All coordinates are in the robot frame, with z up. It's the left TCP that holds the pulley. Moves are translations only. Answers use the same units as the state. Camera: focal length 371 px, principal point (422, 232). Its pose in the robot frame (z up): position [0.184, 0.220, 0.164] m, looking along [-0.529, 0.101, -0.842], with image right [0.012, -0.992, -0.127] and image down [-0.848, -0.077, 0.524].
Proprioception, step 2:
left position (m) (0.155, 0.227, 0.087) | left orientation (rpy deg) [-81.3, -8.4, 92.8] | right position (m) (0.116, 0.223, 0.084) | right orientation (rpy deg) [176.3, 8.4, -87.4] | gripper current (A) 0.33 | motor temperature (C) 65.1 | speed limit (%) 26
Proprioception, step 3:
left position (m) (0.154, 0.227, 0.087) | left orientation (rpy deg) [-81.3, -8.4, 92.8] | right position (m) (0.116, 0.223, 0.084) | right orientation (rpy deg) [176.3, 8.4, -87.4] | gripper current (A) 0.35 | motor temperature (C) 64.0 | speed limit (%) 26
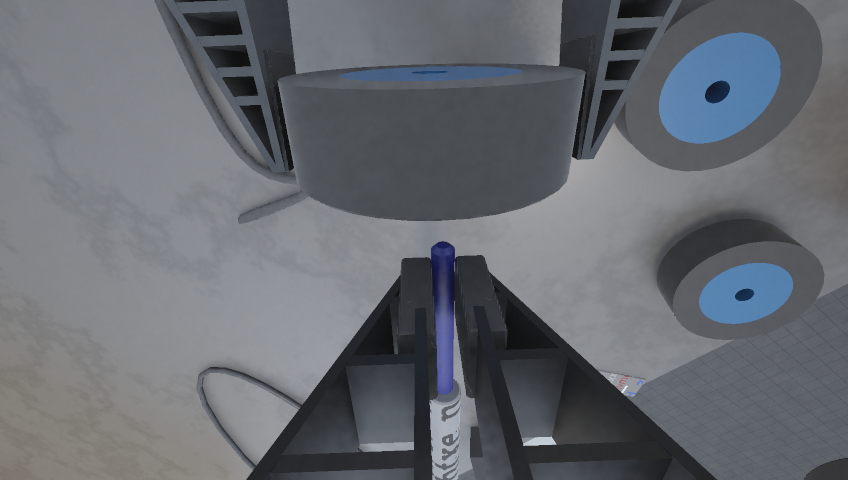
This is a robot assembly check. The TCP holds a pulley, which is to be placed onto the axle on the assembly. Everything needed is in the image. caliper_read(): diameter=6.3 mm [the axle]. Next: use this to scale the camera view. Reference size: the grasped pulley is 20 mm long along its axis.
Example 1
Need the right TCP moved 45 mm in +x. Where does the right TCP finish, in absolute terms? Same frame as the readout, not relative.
(0.161, 0.223, 0.084)
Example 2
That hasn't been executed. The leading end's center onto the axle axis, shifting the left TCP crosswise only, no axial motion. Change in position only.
(0.000, -0.002, -0.003)
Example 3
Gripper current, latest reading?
0.35 A
